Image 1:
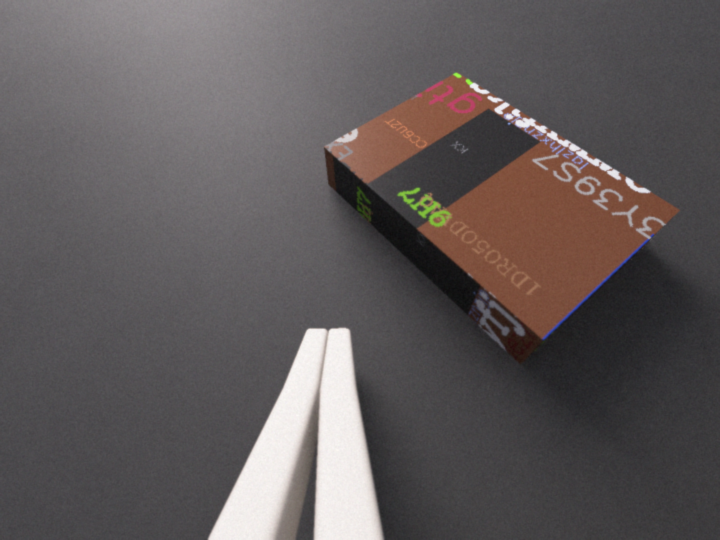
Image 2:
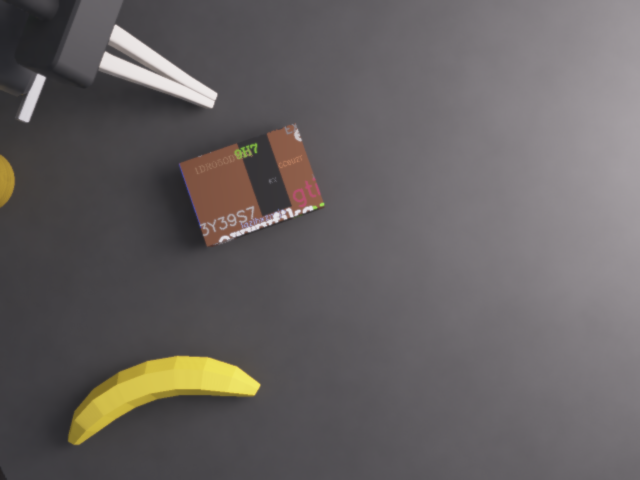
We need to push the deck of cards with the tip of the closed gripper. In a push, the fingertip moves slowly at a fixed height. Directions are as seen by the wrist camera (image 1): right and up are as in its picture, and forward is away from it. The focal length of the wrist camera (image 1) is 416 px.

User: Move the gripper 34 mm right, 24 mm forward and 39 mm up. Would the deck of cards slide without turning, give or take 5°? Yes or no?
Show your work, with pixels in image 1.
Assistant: The push goes from (329, 348) to (438, 214).
In image 1, it goes mostly up.
The center of mass is at (483, 195). Projected to the push's height, it's at (481, 202).
The push's line passes left of the center of mass.
Pushing up, left of the center of mass, turns it clockwise.
Answer: No

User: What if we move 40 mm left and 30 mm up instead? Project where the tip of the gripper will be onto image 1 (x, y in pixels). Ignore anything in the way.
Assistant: (178, 235)

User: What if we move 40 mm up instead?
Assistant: (329, 200)
